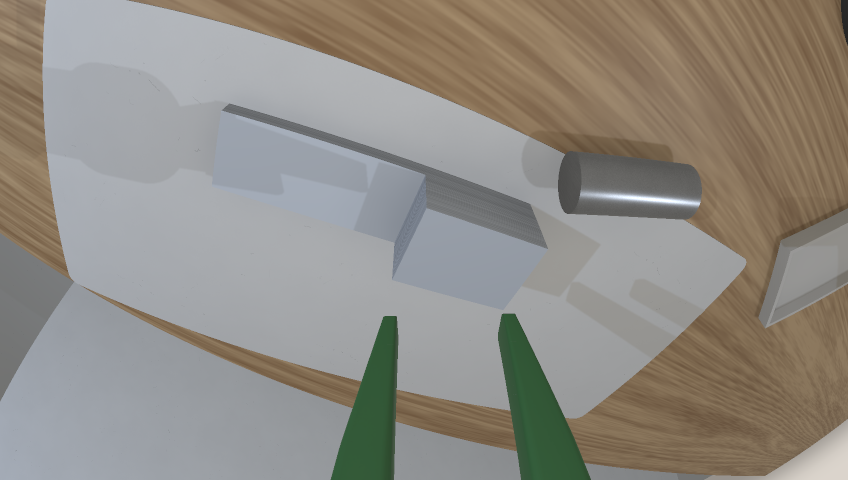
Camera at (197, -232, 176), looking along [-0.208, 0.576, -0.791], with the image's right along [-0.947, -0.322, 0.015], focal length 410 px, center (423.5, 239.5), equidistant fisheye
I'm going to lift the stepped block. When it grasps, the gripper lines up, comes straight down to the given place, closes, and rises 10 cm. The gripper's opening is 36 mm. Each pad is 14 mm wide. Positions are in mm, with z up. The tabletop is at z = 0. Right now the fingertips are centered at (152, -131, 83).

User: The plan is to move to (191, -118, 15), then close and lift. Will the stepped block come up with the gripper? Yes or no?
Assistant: No

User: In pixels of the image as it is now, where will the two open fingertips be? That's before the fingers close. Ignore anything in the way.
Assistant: (317, 216) and (391, 215)

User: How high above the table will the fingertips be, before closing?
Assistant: 15 mm

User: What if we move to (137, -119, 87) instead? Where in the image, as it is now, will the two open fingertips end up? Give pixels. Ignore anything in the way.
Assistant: (426, 363) and (521, 359)

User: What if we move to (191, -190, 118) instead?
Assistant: (277, 225) and (479, 222)

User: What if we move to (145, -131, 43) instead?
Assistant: (417, 257) and (500, 256)

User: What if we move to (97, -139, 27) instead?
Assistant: (518, 245) and (587, 244)
